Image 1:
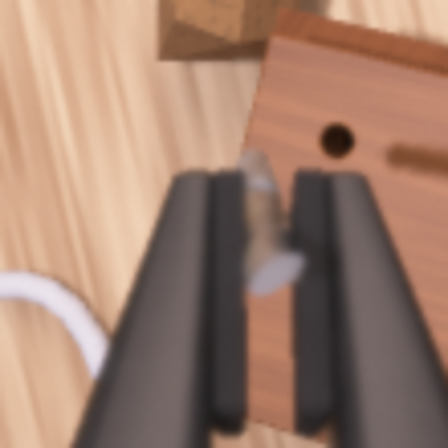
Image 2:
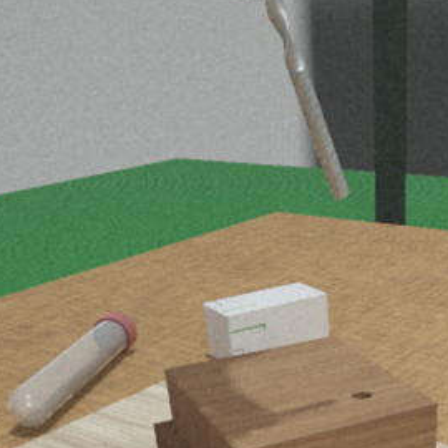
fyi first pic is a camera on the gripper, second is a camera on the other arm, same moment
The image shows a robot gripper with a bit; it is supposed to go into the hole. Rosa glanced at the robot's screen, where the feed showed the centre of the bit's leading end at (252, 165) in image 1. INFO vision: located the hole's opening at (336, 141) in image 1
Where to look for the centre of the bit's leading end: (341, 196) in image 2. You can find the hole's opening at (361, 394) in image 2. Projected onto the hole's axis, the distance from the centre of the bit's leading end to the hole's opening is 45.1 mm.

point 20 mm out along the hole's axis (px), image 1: (299, 140)
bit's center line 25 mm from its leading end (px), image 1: (259, 198)
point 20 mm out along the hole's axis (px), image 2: (359, 313)
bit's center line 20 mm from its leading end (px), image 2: (307, 98)
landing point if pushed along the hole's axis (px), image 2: (348, 393)
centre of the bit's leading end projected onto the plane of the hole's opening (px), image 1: (348, 162)
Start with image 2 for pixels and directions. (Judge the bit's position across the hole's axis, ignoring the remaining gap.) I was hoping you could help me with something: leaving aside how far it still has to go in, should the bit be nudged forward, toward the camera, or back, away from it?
forward
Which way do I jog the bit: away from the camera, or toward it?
toward
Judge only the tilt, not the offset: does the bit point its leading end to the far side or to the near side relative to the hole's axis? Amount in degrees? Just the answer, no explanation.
far side, 8°
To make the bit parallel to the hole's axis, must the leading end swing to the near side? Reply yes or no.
yes
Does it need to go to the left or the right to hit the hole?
right
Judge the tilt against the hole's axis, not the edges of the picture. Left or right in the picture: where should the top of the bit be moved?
Right
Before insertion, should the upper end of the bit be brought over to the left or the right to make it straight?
right
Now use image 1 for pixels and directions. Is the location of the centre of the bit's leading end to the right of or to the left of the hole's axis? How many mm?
right, 2 mm
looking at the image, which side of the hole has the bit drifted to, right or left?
right
